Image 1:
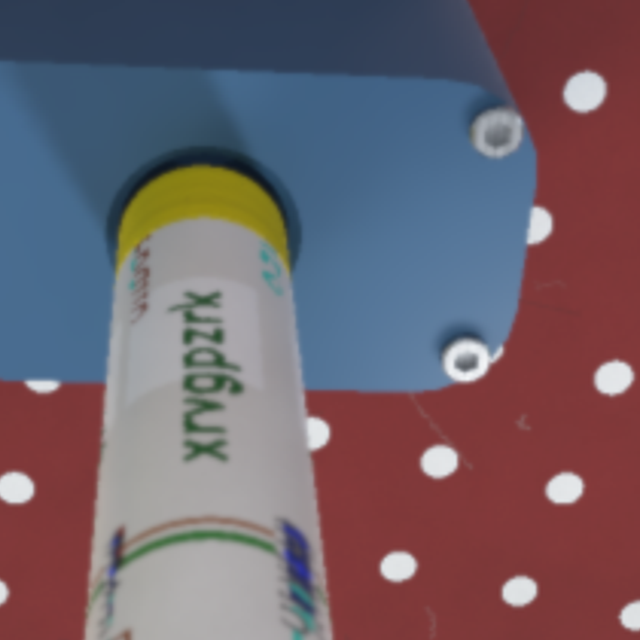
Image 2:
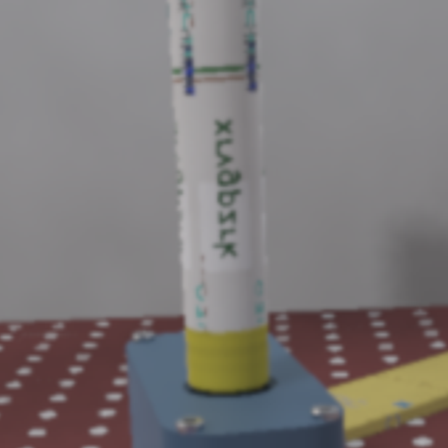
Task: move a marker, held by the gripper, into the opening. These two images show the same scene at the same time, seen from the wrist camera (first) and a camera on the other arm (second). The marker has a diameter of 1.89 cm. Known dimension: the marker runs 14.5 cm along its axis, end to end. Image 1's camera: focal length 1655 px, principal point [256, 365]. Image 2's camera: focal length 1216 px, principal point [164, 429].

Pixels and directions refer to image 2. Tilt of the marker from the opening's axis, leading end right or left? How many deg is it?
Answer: 0.0°
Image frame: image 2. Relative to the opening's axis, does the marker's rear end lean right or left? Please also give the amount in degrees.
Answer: 0.0°
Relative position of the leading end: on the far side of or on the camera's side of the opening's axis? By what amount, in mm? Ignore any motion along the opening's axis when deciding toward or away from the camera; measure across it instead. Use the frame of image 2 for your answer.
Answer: 0 mm
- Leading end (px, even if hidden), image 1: [202, 239]
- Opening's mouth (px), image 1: [203, 237]
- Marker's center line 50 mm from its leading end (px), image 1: [206, 488]
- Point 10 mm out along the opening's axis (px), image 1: [204, 277]
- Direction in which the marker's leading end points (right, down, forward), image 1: [-0.03, -0.50, 0.86]
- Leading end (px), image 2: [228, 383]
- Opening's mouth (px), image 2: [229, 384]
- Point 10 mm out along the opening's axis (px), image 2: [228, 342]
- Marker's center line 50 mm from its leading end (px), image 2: [219, 163]
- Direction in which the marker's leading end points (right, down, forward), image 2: [0.06, 0.95, 0.30]
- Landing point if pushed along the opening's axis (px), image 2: [228, 384]
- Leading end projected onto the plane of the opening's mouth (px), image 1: [202, 239]
